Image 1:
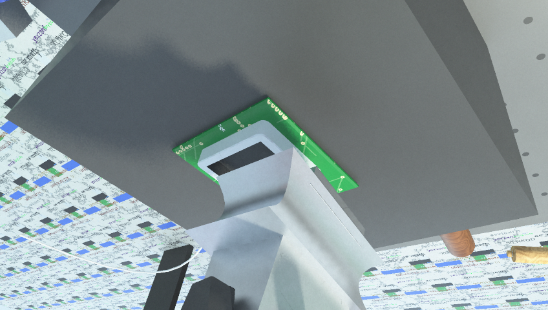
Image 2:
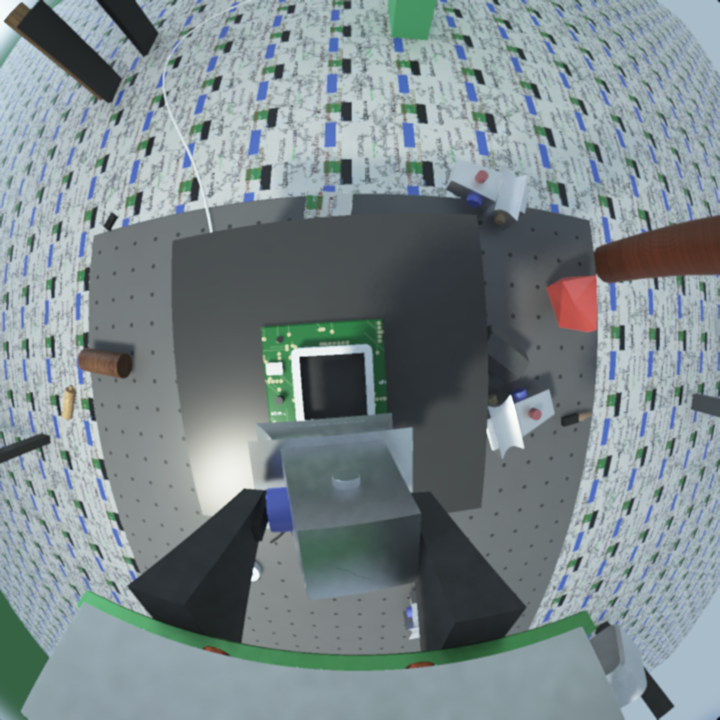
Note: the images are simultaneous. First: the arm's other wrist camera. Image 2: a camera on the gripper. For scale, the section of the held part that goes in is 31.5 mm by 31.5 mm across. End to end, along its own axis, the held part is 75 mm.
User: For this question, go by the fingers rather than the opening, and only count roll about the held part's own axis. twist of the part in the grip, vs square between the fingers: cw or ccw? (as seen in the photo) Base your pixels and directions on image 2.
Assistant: ccw
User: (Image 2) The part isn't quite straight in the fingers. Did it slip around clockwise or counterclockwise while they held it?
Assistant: It slipped around counterclockwise, 2.4 degrees.
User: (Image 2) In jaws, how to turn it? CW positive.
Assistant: +2.4°
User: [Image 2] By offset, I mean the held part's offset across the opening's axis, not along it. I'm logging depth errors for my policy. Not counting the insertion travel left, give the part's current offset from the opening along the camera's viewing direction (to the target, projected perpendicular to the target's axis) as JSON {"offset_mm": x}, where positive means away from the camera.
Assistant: {"offset_mm": 24.9}
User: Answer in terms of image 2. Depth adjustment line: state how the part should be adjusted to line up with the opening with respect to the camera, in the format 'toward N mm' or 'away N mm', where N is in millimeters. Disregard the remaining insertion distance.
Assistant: toward 24.9 mm
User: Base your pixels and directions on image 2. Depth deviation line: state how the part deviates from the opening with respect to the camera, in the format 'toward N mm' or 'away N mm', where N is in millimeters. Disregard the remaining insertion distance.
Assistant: away 24.9 mm
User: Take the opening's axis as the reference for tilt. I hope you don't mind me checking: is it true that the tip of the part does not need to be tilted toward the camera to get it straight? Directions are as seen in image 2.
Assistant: No
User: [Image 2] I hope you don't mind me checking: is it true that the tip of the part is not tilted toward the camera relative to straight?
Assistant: Yes
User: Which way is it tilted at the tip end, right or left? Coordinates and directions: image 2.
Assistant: left
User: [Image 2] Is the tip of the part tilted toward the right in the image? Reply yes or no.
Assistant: no
